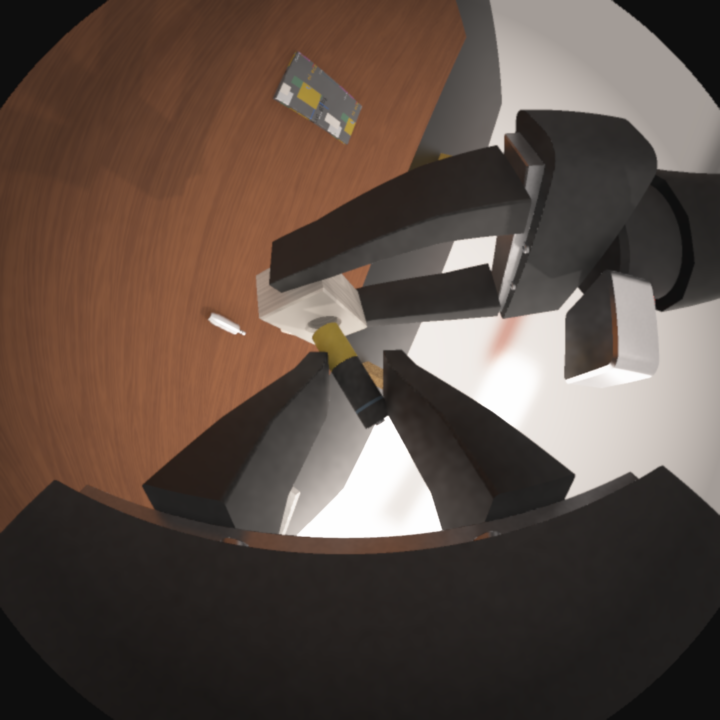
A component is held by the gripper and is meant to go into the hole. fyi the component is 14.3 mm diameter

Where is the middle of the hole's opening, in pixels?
[323, 325]
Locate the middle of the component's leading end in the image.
[324, 331]
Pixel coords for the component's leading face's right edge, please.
[337, 324]
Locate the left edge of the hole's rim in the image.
[308, 328]
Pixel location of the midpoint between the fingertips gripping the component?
[356, 373]
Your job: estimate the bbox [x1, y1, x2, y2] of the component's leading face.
[311, 321, 337, 339]
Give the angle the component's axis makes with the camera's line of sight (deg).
68
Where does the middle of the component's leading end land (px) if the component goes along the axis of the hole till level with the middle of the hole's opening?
[323, 324]
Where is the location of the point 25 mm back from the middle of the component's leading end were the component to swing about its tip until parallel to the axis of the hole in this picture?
[335, 380]
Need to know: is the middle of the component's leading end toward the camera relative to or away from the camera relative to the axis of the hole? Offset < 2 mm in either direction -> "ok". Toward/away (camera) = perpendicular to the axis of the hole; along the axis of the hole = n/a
ok
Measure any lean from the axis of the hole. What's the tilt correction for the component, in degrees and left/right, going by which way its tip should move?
18° right
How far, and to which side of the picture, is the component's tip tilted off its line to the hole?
18° to the left
